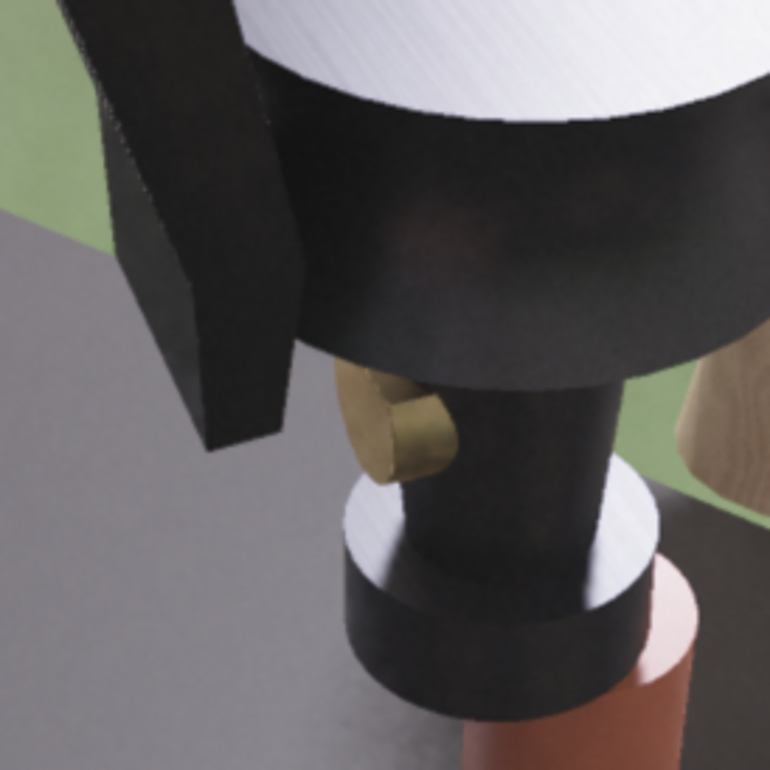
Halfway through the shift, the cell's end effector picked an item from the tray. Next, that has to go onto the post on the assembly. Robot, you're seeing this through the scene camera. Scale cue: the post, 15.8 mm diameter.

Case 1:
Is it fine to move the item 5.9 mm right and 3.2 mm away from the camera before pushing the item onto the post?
Not yet. Tilt the item's rear end 4° towards the camera, pivoting on its leading end. Then make that move, and push it straight on.
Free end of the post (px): (584, 610)
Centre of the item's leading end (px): (498, 618)
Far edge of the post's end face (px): (590, 532)
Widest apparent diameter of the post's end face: 224 px
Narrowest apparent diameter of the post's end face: 160 px
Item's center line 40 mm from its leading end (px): (514, 134)
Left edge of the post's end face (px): (472, 601)
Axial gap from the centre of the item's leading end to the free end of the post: 1.8 mm
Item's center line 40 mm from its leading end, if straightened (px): (532, 158)
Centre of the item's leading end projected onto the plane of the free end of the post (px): (497, 636)
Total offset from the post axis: 6.7 mm
